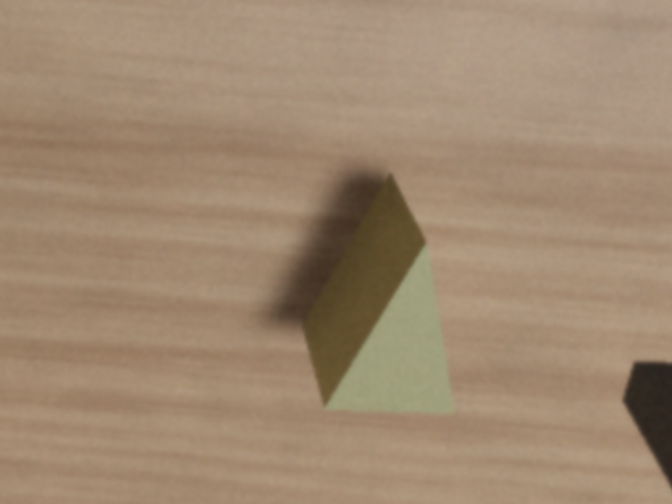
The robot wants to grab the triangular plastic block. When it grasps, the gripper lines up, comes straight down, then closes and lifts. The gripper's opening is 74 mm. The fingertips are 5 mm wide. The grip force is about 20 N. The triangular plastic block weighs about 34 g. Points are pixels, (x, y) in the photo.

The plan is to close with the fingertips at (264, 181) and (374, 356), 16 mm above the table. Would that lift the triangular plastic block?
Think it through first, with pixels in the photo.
Way in: a finger hits the triangular plastic block at (382, 403).
Answer: No
